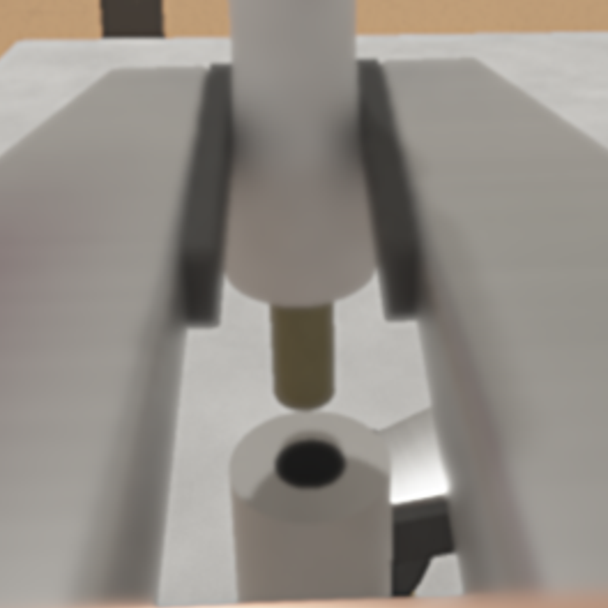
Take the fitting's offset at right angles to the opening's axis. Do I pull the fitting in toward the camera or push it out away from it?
Pull it in toward the camera, 3.3 mm.
